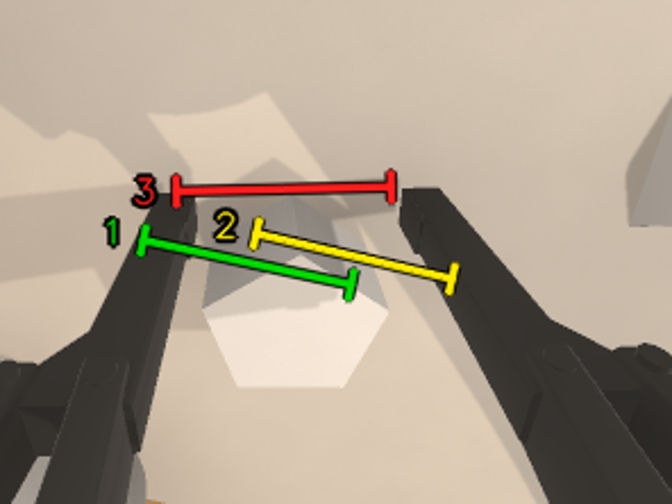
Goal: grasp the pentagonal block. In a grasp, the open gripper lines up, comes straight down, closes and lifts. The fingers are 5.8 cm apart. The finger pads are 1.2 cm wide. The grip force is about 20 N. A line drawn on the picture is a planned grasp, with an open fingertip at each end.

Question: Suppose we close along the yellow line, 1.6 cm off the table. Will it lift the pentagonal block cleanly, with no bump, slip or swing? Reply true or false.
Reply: false
